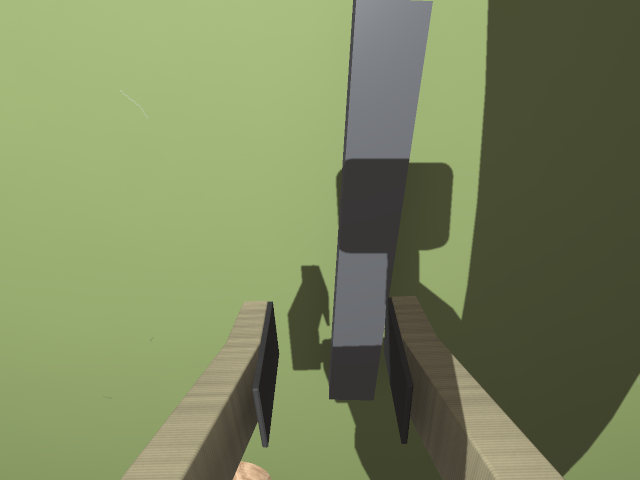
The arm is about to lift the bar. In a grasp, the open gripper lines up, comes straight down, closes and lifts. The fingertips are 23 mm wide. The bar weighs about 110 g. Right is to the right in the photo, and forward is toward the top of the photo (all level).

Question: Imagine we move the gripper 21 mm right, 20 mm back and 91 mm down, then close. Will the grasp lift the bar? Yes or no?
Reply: Yes
